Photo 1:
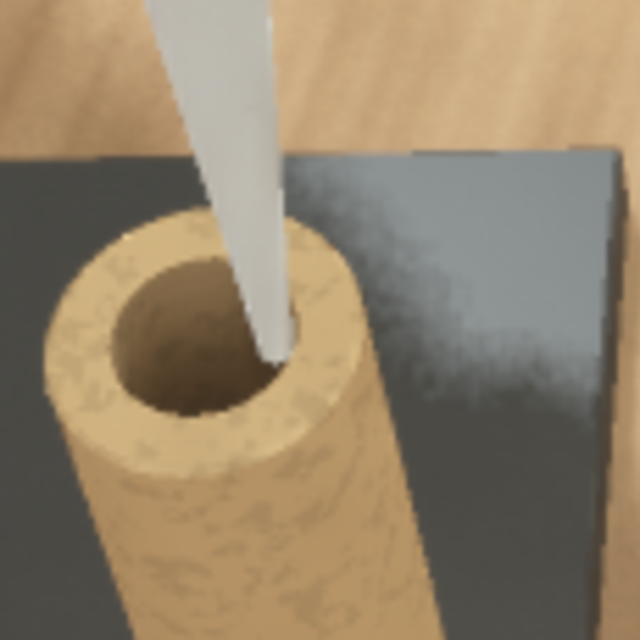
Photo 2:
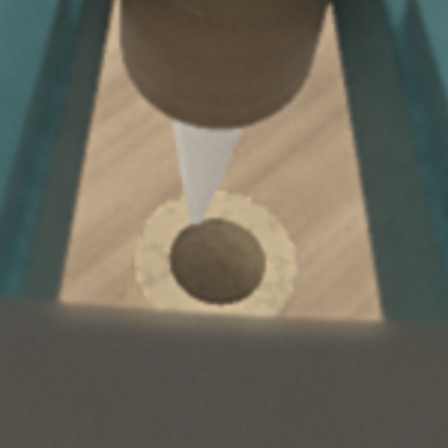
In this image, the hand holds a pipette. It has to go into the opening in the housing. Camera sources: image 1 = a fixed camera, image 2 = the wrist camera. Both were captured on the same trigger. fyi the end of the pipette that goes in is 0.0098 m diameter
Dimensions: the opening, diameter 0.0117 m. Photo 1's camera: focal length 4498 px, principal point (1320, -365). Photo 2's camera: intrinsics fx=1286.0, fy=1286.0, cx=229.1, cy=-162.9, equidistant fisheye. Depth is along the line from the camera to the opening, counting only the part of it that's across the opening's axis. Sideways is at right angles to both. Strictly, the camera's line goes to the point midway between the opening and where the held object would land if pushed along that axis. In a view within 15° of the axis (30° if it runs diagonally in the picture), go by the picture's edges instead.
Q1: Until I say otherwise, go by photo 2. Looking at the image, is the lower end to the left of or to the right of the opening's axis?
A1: left

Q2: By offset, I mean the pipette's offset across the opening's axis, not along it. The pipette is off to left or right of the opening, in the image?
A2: Left

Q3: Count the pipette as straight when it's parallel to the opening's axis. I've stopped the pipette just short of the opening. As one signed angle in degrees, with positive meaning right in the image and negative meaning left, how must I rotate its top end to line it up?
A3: 2.7°

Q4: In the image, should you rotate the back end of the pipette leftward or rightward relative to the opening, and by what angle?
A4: Rightward, 2.7°

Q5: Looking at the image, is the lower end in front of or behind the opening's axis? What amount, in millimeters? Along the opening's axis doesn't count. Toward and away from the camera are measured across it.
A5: behind, 4 mm

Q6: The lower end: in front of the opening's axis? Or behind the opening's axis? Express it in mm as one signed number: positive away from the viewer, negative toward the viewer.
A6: 4

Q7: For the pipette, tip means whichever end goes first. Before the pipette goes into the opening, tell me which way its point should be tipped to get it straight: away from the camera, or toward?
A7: Toward

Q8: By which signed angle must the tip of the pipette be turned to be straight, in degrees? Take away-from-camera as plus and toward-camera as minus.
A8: -9.7°
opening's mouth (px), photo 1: (204, 335)
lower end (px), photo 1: (276, 351)
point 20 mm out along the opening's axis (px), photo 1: (151, 157)
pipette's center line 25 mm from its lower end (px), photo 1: (221, 66)
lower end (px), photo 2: (196, 216)
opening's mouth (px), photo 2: (217, 261)
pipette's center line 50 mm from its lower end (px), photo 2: (218, 33)
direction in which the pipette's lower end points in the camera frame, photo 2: [-0.06, 0.57, 0.82]
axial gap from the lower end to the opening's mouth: 2 mm
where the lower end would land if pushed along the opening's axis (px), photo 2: (194, 223)
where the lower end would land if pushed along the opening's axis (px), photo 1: (281, 368)

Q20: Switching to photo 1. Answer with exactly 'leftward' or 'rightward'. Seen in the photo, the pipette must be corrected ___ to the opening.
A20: leftward

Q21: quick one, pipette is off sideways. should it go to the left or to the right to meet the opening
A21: to the left

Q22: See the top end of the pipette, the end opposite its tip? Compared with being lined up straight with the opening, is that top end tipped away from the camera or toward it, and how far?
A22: Away from the camera, 9.7 degrees.

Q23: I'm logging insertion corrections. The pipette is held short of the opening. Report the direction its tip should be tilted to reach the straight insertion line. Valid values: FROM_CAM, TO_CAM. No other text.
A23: FROM_CAM
